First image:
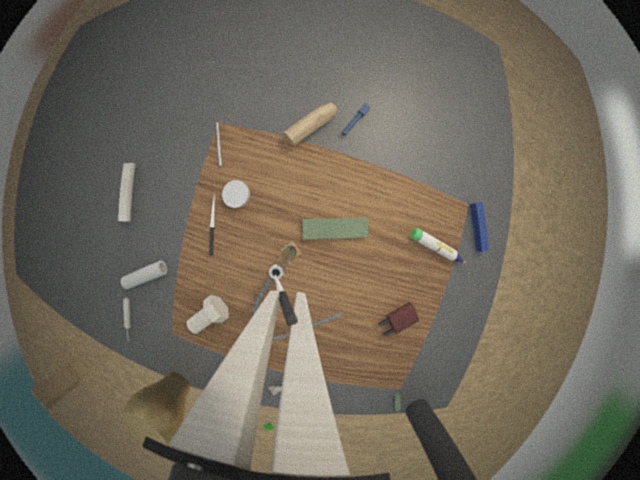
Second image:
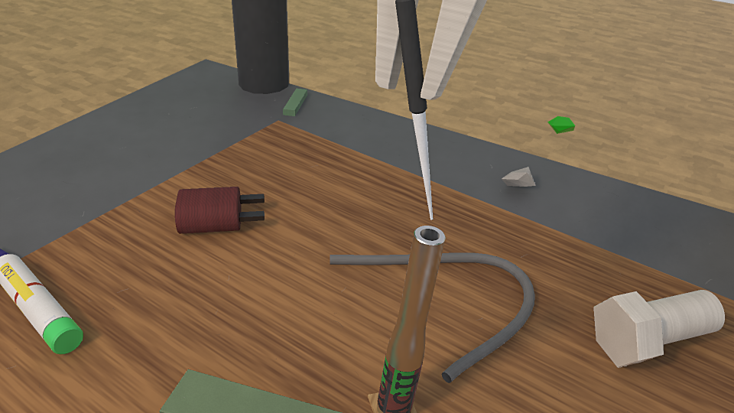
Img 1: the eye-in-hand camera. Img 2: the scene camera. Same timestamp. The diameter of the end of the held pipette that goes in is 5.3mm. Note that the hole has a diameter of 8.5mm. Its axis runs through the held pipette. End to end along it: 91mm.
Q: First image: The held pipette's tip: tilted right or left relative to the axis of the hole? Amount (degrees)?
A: Left, 16°

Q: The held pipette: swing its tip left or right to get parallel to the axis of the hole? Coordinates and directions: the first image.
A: Right

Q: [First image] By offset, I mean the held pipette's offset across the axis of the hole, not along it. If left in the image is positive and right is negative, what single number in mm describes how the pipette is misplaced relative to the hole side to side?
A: -1 mm

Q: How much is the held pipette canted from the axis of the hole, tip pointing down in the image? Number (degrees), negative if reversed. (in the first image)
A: -1

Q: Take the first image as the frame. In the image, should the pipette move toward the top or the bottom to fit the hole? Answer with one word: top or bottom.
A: top

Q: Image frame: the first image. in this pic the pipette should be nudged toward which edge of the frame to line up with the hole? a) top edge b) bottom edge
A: a
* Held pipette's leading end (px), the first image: (275, 275)
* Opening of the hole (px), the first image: (275, 272)
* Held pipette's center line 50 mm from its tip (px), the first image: (282, 295)
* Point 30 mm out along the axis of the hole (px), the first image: (269, 282)
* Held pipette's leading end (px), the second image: (431, 219)
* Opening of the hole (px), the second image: (429, 234)
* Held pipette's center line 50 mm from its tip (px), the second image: (417, 106)
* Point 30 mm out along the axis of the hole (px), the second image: (442, 174)
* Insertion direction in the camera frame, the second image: [-0.11, 0.82, 0.56]
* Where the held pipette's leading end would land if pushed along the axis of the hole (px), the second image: (428, 232)
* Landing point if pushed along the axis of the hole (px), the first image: (276, 273)

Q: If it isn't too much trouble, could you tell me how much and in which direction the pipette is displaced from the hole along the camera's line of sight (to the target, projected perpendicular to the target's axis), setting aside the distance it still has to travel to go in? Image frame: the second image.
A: 1 mm away from the camera

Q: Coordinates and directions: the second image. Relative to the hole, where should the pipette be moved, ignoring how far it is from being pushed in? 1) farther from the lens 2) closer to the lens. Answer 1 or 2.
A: 2

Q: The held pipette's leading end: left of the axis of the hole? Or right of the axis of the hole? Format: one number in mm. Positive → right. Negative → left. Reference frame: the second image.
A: -1
